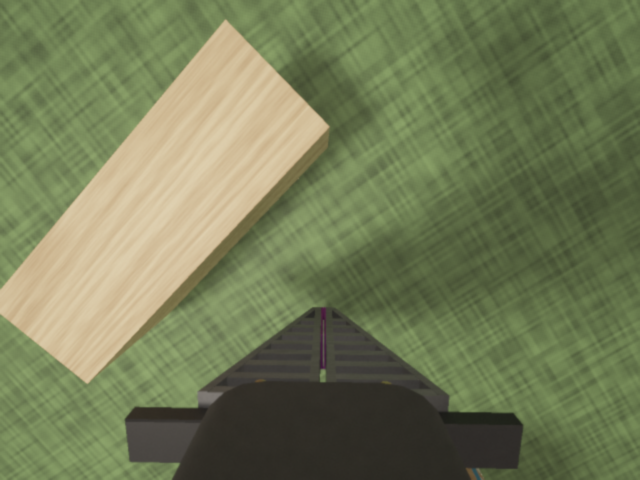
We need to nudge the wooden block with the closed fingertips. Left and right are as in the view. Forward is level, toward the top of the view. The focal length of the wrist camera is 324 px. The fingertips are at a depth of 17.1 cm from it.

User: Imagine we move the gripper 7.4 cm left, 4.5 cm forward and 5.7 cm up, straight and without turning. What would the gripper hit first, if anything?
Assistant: The wooden block
